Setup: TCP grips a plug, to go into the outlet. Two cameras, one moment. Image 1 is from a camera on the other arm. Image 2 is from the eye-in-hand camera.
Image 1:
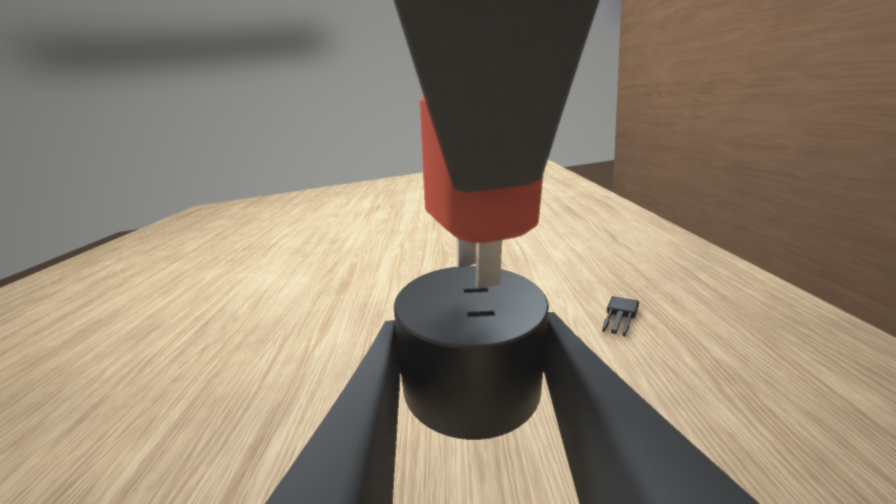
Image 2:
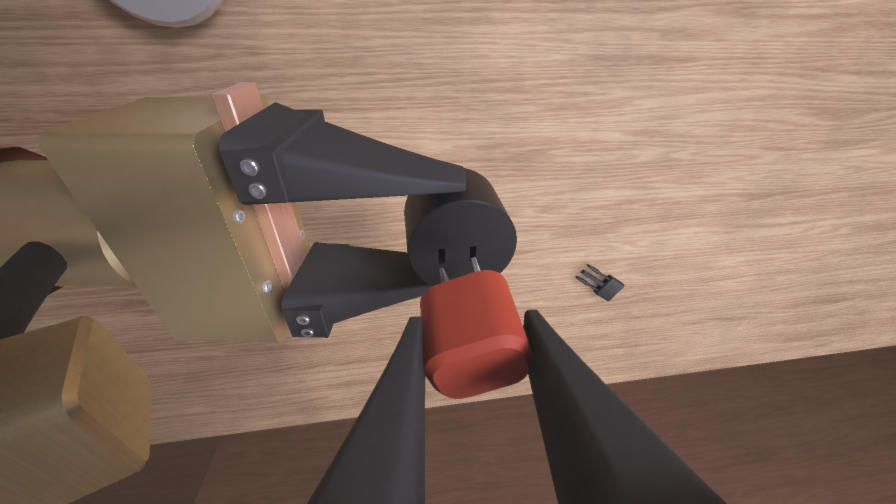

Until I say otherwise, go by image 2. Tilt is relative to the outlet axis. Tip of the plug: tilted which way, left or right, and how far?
2° to the right

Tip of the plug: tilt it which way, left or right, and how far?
2° to the left

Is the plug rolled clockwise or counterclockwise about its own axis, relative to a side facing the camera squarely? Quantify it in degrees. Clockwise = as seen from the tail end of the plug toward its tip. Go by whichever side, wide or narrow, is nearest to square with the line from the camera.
counterclockwise, 9°

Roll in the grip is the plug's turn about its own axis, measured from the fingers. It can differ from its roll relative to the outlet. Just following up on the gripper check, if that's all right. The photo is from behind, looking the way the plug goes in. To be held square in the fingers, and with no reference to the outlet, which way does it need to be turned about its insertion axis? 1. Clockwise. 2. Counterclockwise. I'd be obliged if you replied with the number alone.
1

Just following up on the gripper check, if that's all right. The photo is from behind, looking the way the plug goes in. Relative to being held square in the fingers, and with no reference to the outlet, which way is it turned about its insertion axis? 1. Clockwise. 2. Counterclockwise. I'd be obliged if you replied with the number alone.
2

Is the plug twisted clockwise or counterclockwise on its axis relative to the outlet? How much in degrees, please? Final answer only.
counterclockwise, 19°

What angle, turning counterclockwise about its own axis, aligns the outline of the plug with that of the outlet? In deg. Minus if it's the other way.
-19
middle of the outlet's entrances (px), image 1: [478, 301]
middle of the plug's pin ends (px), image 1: [477, 275]
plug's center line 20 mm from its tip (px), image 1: [478, 204]
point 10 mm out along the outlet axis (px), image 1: [478, 269]
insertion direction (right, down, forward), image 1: [0.04, 0.92, 0.39]
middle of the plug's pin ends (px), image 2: [459, 268]
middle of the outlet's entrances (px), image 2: [457, 255]
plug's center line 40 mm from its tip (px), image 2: [477, 356]
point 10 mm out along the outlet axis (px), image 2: [461, 270]
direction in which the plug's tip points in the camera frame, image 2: [-0.11, -0.60, 0.79]
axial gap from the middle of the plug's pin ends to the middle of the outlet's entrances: 9 mm
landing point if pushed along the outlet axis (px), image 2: [455, 254]
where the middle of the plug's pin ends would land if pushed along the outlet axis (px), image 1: [477, 302]

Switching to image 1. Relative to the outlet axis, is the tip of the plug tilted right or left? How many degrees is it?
left, 1°
